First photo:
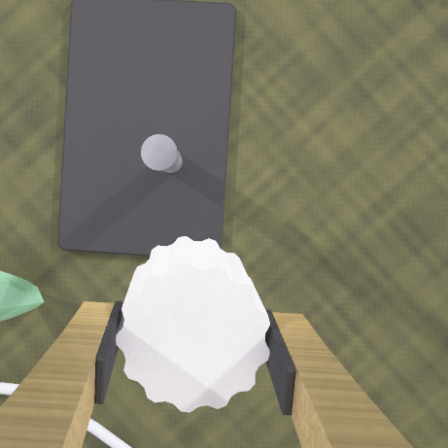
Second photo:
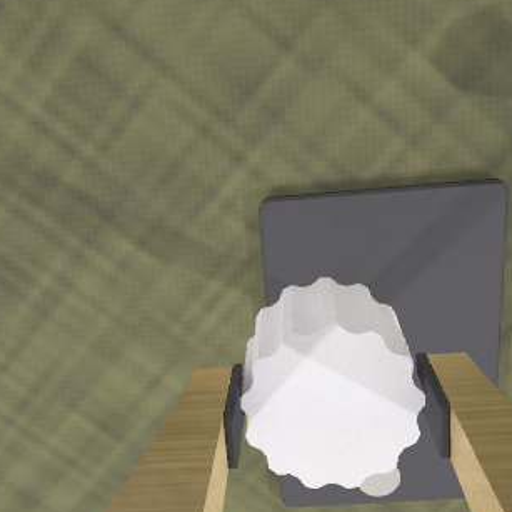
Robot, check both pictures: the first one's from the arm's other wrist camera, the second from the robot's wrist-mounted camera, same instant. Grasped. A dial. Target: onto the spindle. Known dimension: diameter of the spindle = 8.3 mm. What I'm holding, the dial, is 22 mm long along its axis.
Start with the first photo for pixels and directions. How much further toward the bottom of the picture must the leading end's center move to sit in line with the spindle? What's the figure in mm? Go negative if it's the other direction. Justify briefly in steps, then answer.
Leading end at (191, 296), spindle at (158, 152)
Gap along the axis ≈ 6.4 mm
Pushed straight on, it lands at (191, 290)
Its miss has a component of 137.7 px toward the bottom of the picture
Scale that way ≈ 4.37 px/mm
Offset = 137.7 / 4.37 = 31.5 mm
Answer: -31.5
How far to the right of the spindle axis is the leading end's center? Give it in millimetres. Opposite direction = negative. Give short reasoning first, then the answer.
Leading end at (191, 296), spindle at (158, 152)
Gap along the axis ≈ 6.4 mm
Pushed straight on, it lands at (191, 290)
Its miss has a component of 32.2 px to the right
Scale that way ≈ 4.37 px/mm
Offset = 32.2 / 4.37 = 7.4 mm
Answer: 7.4
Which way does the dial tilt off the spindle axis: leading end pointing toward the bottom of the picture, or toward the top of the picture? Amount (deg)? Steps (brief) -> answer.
Leading end at (191, 296)
20 mm back along its center line: (193, 333)
If it were straight, that would be at (191, 324)
The difference has a component of 9.6 px toward the bottom of the picture
At about 5.64 px/mm, that's 9.6 / 5.64 = 1.7 mm
Its rear end leans asin(1.7 / 20) = 5° that way, so its leading end points toward the top of the picture
Answer: Up, 5 degrees
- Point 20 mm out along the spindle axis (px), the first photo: (152, 147)
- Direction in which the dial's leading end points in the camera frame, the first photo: [0.01, -0.11, 0.99]
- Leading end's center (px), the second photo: (325, 353)
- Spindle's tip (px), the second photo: (378, 478)
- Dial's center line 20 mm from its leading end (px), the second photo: (331, 403)
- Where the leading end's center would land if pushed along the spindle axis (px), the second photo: (323, 336)
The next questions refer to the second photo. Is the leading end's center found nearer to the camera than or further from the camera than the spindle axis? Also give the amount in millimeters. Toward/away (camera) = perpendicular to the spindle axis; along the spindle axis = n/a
Nearer, 32.0 mm
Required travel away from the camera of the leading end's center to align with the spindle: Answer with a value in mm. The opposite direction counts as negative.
32.0
